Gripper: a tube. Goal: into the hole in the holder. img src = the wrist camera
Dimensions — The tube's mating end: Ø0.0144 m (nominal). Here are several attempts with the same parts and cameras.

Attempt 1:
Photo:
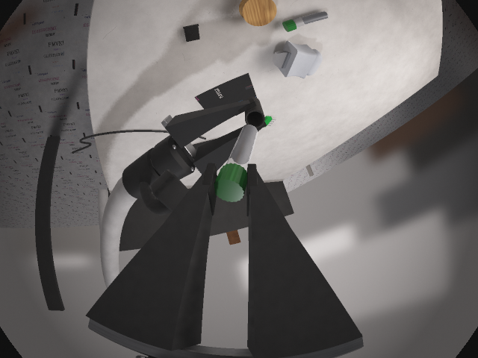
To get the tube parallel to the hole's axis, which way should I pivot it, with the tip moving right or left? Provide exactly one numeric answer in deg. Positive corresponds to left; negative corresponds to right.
11

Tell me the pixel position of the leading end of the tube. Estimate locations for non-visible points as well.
(249, 131)

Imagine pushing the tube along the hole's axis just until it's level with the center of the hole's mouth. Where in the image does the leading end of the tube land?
(249, 121)

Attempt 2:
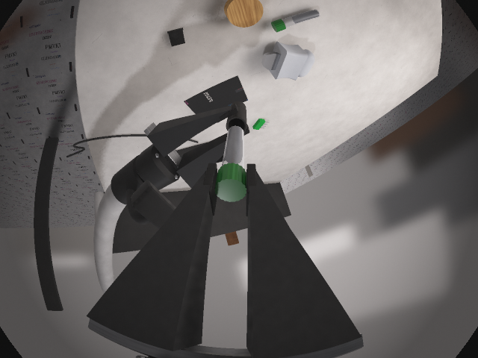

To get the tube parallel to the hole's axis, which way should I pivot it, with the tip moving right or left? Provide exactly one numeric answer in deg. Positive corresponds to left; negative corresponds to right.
0

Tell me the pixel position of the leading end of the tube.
(235, 132)

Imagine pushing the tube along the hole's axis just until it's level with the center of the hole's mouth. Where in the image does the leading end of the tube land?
(236, 126)

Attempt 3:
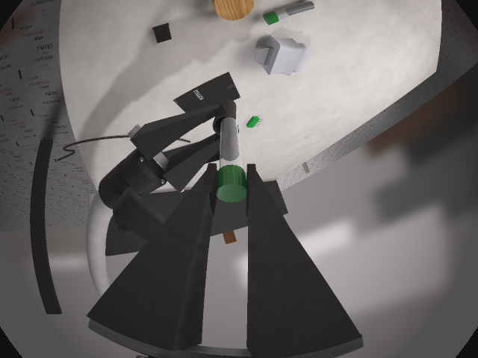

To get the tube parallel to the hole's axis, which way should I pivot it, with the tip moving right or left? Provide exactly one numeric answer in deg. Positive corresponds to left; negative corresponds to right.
-5

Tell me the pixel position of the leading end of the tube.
(229, 123)

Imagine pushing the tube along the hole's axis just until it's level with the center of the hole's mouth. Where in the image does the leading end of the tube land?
(229, 123)

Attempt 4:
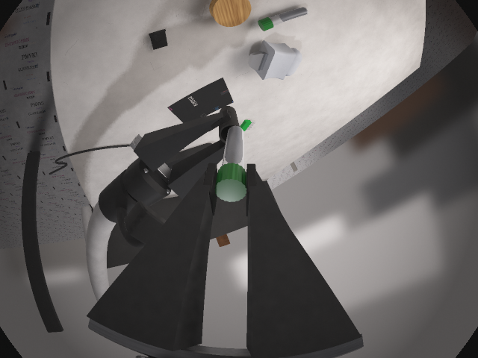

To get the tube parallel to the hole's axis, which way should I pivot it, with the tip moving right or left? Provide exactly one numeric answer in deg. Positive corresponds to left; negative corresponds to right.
7

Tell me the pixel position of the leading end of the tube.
(235, 132)

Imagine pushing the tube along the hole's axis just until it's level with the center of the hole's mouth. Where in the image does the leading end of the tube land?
(235, 132)

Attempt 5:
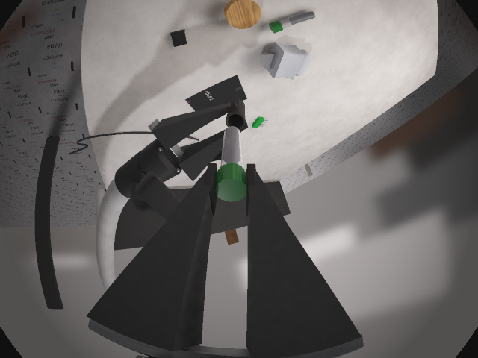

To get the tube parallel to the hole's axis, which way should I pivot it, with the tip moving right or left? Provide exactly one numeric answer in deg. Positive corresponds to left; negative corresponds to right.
-3

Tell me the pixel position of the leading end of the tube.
(232, 132)

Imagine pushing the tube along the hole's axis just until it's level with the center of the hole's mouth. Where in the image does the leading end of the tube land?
(233, 121)

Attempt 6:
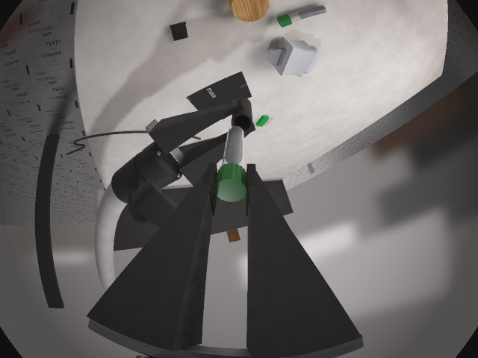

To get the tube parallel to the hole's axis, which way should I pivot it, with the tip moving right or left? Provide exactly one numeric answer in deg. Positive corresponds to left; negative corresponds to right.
0

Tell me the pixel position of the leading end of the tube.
(235, 132)

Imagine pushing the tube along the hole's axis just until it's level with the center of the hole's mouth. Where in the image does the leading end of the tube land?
(236, 128)
